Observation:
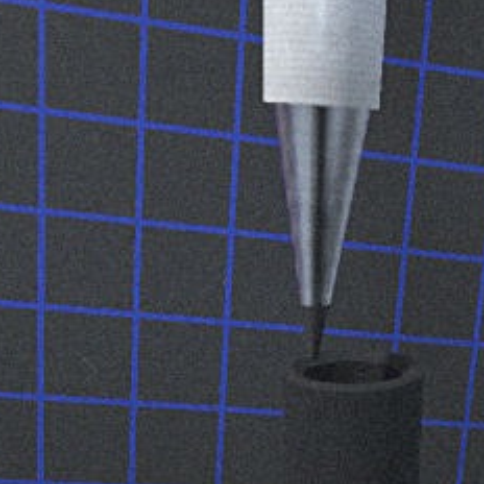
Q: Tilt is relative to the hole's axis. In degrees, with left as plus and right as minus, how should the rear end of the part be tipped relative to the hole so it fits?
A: +3°
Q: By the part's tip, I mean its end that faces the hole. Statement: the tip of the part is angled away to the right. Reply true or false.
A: false
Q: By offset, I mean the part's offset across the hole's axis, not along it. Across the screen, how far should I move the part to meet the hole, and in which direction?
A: 4.3 mm to the right
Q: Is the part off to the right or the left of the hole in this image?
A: The left
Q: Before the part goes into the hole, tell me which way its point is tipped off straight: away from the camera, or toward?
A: Away
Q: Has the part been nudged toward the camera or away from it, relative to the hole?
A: Toward it
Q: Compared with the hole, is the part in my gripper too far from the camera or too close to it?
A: It's too close to the camera.
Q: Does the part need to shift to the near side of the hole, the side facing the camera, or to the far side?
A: far
